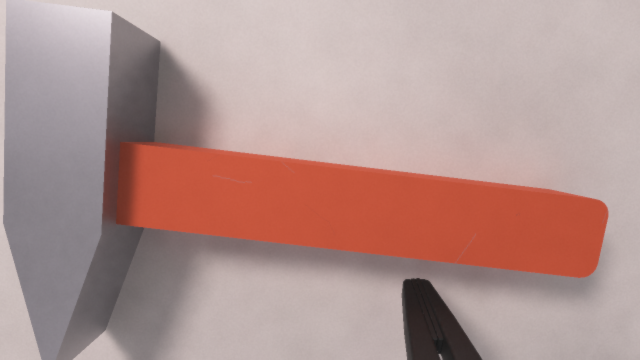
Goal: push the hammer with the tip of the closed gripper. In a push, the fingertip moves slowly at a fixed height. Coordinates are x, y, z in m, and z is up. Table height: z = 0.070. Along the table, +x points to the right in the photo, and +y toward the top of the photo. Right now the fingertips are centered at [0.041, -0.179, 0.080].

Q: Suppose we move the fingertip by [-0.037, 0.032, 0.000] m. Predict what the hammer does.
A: It slides, and turns counterclockwise by about 15° (seen from above).

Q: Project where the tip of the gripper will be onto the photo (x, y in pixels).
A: [305, 193]

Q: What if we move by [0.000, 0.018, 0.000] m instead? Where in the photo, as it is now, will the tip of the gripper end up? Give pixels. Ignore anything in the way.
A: [415, 233]
